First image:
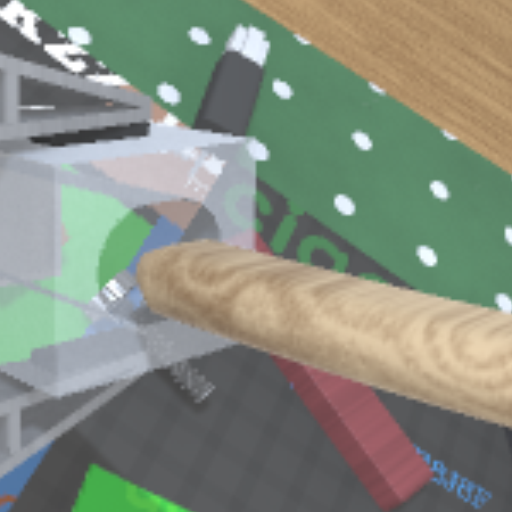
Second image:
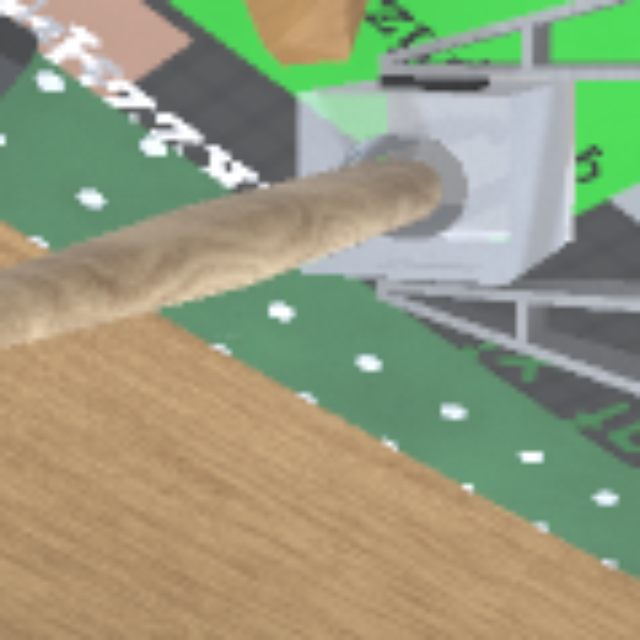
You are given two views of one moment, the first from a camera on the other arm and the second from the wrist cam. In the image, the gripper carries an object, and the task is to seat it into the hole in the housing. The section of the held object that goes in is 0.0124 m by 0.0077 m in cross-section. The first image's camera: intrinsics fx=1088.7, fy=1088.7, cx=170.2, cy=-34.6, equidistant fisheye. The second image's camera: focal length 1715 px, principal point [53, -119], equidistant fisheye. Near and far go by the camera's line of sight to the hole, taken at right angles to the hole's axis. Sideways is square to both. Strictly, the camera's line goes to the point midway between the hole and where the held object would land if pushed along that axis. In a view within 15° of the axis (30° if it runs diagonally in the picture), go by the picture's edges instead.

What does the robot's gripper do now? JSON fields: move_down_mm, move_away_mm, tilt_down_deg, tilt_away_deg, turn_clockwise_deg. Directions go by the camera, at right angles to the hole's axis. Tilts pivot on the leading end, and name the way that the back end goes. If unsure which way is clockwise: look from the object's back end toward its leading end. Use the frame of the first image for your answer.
{"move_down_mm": -0.7, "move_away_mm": 0.8, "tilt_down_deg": -1, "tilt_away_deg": 0, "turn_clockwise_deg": -2}
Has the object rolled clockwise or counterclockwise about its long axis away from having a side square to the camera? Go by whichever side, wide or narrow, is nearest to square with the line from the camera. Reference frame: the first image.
counterclockwise
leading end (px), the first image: [161, 269]
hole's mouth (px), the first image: [162, 262]
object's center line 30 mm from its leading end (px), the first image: [384, 335]
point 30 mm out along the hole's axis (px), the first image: [384, 322]
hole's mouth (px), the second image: [401, 187]
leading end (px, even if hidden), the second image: [406, 185]
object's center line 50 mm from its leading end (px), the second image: [261, 231]
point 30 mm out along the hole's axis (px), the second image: [322, 216]
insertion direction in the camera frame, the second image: [0.49, 0.05, 0.87]
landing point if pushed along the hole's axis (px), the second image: [408, 184]
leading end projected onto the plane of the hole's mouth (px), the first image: [155, 267]
